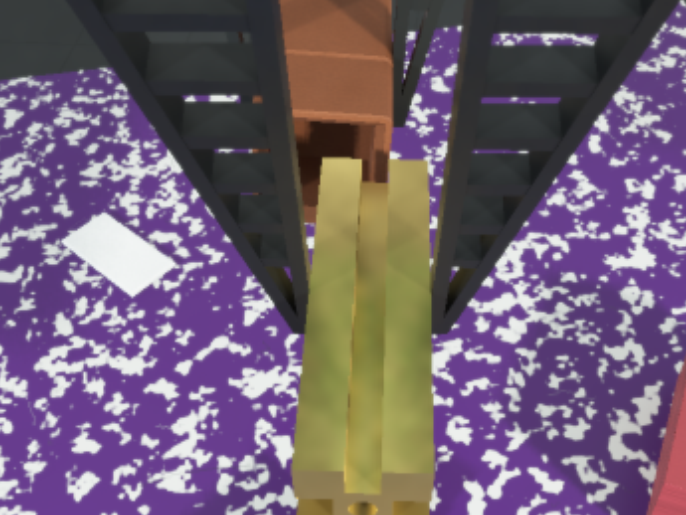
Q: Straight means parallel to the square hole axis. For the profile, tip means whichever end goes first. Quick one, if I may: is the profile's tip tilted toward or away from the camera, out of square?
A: Toward
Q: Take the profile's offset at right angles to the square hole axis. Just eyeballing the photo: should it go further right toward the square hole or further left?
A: It should go further left.
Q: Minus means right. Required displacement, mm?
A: 11.3 mm
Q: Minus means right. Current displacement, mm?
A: -11.3 mm
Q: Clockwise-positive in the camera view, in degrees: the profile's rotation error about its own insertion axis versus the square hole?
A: -3.9°
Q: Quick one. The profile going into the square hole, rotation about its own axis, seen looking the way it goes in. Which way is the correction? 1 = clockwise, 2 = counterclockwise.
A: 1
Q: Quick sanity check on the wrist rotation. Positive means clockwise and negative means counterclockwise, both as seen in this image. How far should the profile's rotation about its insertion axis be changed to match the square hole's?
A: 3.9°
